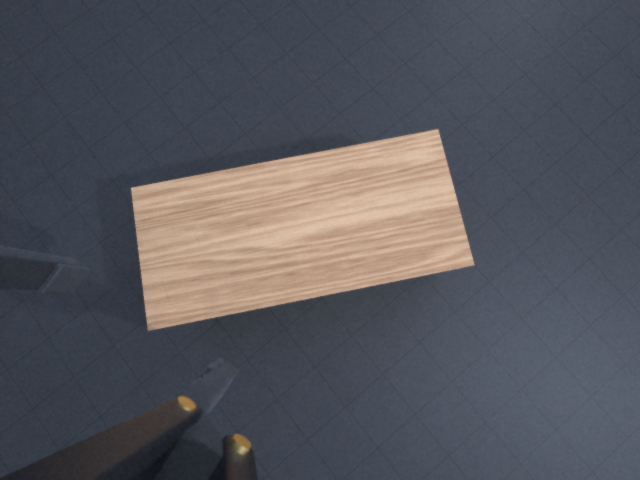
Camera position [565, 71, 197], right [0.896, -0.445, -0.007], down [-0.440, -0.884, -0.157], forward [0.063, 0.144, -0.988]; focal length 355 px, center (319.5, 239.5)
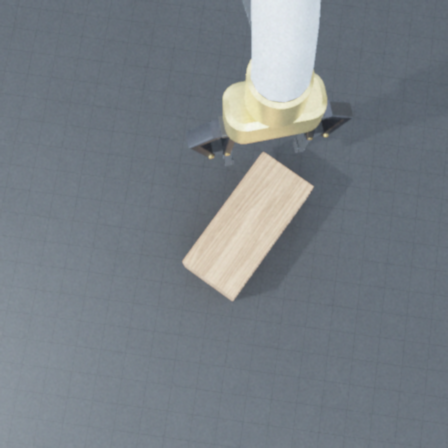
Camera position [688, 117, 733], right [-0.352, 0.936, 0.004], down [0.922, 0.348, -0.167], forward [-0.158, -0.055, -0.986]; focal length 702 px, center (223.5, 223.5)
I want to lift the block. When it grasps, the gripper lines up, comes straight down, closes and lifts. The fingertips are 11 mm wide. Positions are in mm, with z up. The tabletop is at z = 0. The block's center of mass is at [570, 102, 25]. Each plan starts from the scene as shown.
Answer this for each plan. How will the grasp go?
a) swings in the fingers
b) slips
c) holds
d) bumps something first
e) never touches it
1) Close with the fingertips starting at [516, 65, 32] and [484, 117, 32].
b
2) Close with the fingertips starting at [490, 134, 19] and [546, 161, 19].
b
